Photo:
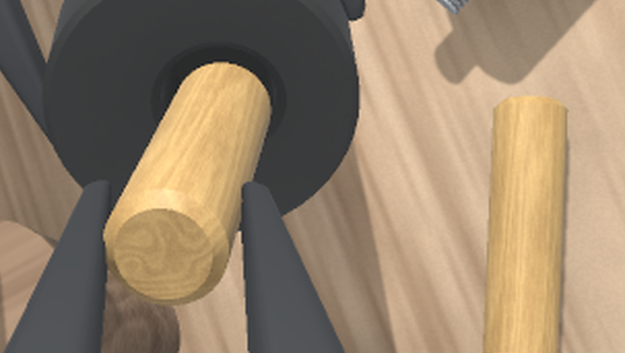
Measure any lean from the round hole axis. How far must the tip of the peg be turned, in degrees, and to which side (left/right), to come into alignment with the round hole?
7 degrees, left
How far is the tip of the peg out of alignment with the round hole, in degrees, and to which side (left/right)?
7 degrees, right
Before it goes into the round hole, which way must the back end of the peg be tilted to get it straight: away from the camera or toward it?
The back end must be tilted 12° away from the camera.
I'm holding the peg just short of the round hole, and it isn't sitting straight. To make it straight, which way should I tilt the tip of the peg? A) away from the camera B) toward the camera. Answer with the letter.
B
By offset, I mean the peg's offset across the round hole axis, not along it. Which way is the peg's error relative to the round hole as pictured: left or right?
Right
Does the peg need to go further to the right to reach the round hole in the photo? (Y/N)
N
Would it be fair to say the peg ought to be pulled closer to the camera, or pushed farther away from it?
pushed
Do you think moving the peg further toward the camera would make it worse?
Yes
